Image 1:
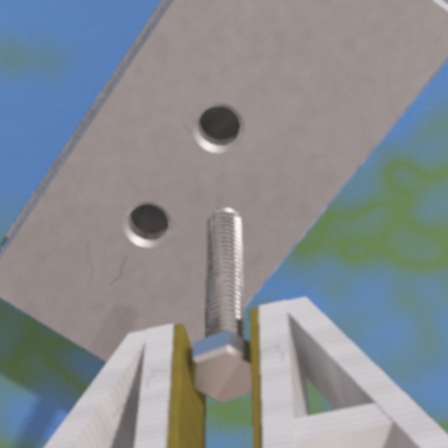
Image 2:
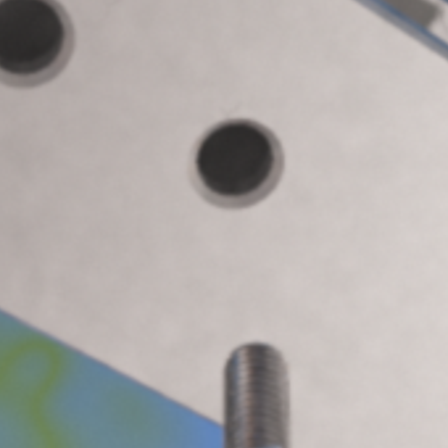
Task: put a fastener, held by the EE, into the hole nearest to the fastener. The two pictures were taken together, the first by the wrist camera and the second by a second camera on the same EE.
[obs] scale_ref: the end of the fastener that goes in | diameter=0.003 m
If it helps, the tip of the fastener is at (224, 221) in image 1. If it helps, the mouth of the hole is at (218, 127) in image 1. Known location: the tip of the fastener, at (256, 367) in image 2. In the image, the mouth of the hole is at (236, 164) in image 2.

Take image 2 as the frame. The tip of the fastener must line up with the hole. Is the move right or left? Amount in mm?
Right, 2.2 mm
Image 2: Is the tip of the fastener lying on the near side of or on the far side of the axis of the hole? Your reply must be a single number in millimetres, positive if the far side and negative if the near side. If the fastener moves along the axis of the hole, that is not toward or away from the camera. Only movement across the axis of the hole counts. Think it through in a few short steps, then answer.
Image 2: tip at (256, 367), hole at (236, 164)
Image 1: tip at (224, 221), hole at (218, 127)
Let g be the gap along the axis, d the offset away from image 2's camera, and s the offset to the right in image 2
s ≈ -2.2 mm
In image 2 it looks 8.8 mm out along the axis: 0.43 g + 0.9 d + 0.02 s = 8.8
In image 1 it looks 7.5 mm out along the axis: 0.35 g - 0.46 d - 0.81 s = 7.5
Solving: g = 18.0 mm, d = 1.2 mm
So: 1.2
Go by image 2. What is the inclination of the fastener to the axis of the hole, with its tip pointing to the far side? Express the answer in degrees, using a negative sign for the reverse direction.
-2
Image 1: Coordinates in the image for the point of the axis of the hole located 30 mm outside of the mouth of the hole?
(186, 268)
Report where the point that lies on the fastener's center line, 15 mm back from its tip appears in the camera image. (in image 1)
(224, 333)
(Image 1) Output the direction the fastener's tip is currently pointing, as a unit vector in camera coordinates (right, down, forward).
[-0.01, -0.61, 0.79]
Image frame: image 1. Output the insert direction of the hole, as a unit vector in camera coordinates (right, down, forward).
[0.06, -0.48, 0.87]
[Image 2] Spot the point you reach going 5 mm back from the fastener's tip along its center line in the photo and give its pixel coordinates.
(256, 431)
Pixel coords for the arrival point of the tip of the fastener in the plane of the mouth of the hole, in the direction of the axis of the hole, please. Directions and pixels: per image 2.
(203, 200)
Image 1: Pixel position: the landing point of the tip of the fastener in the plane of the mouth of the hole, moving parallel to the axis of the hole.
(238, 145)
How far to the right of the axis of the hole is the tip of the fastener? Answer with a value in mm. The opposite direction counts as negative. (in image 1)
2.2
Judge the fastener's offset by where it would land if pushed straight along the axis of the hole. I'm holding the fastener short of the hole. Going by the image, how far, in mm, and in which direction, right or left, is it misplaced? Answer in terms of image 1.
2.2 mm, right
